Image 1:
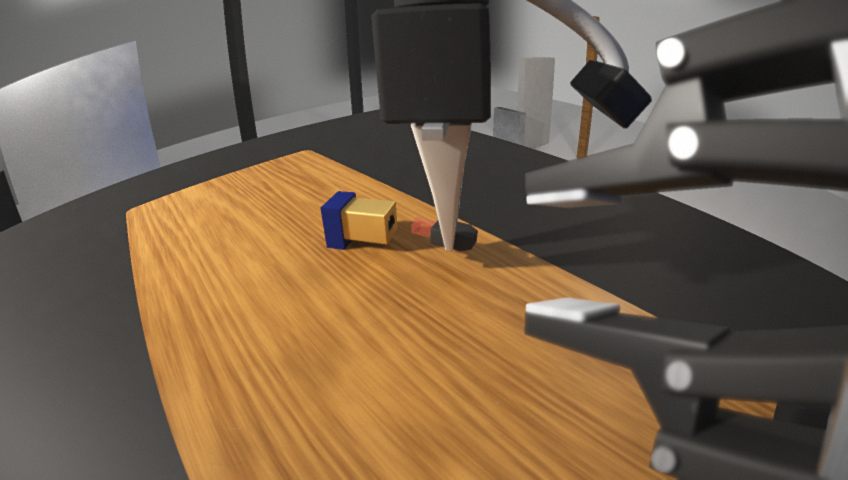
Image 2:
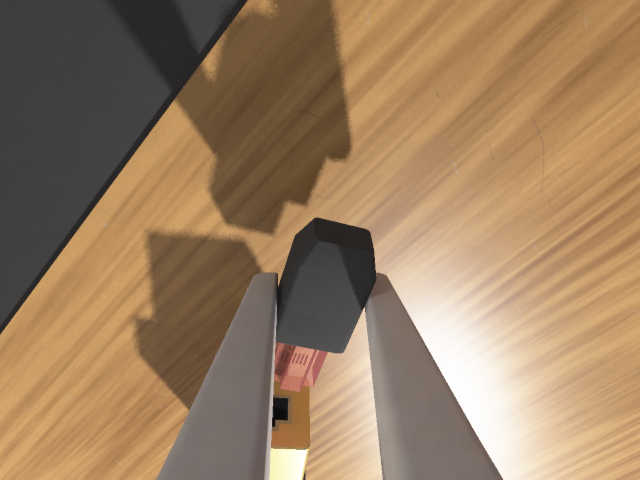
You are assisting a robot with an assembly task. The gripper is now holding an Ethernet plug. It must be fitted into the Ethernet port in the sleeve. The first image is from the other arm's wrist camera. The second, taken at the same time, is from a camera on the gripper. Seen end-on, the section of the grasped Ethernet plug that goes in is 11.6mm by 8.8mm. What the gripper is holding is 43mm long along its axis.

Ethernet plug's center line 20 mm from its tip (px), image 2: (312, 314)
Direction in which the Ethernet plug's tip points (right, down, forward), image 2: [-0.29, 0.80, 0.52]
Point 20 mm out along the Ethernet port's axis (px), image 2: (271, 359)
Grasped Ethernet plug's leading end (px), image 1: (414, 224)
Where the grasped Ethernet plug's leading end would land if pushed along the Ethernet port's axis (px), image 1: (388, 221)
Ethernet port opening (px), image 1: (391, 222)
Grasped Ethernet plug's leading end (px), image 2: (290, 373)
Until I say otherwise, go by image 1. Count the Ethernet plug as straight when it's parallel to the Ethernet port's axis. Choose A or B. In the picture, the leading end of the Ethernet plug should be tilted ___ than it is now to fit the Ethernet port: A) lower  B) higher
A
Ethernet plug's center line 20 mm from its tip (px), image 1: (442, 231)
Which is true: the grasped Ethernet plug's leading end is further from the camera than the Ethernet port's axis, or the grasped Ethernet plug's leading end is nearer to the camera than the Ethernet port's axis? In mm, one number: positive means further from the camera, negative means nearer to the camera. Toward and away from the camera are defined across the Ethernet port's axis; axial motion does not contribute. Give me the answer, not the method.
-5.8
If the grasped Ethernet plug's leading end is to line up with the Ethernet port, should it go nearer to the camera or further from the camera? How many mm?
Further, 5.8 mm
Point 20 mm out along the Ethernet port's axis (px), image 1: (418, 225)
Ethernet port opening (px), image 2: (265, 408)
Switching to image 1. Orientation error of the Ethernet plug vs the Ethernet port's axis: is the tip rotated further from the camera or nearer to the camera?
Further
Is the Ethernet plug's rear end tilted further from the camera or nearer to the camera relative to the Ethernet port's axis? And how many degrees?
Nearer, 7°
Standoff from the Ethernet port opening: 18.8 mm
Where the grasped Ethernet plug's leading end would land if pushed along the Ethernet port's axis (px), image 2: (283, 418)
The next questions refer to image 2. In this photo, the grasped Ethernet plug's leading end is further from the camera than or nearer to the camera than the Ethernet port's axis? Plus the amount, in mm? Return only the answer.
Nearer, 2.8 mm
